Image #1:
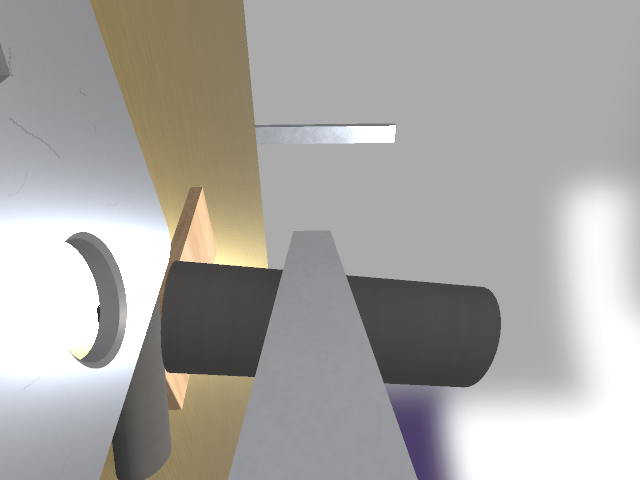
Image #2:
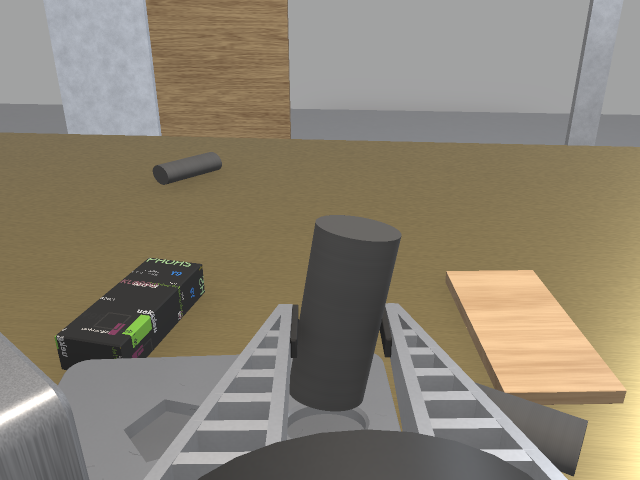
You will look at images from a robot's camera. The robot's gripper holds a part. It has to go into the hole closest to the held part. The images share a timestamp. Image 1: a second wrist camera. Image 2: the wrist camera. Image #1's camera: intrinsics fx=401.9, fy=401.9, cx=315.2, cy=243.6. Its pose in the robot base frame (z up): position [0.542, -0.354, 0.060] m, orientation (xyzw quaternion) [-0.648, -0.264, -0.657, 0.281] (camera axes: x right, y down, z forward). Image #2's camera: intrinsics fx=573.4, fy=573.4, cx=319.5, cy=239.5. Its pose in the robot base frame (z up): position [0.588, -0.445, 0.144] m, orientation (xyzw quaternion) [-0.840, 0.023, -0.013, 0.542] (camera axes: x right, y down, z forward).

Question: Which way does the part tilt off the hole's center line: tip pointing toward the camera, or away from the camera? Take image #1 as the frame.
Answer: toward

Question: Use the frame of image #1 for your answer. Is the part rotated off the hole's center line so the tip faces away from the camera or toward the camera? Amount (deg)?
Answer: 7.4° toward

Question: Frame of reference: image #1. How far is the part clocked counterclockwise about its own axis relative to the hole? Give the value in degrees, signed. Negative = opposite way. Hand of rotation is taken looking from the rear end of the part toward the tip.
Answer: -2.5

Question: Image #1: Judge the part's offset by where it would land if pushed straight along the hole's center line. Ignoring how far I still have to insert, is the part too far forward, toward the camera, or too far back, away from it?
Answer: It's too far forward.

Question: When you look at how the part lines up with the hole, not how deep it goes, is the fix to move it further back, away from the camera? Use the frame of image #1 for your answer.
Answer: Yes

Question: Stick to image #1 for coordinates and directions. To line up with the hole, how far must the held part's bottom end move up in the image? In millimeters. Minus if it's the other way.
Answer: 2.9

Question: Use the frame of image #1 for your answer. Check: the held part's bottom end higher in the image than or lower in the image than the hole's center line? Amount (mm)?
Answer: 2.9 mm lower

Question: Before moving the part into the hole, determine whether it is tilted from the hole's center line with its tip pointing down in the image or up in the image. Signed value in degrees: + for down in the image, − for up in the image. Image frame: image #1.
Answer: -5.3

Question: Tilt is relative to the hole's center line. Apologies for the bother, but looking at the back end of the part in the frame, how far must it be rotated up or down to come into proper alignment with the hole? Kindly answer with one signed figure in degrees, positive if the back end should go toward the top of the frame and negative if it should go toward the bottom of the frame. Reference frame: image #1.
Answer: +5.3°
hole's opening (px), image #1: [95, 301]
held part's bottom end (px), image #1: [173, 317]
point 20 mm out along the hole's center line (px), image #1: [215, 299]
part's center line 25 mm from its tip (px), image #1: [325, 328]
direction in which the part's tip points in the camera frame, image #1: [-0.99, -0.09, -0.13]
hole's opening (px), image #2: [325, 422]
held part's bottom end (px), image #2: [325, 392]
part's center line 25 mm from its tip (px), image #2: [340, 317]
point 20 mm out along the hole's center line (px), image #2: [325, 367]
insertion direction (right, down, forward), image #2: [0.00, 0.91, 0.41]
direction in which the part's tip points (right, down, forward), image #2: [-0.16, 0.90, 0.40]
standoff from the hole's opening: 13.9 mm
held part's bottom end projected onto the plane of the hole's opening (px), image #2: [325, 430]
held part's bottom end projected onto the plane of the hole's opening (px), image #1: [87, 319]

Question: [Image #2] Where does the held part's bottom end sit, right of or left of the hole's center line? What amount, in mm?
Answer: 0.1 mm right

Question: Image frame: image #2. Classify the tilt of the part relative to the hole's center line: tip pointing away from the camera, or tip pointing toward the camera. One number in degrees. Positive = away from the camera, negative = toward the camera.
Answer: -0.7
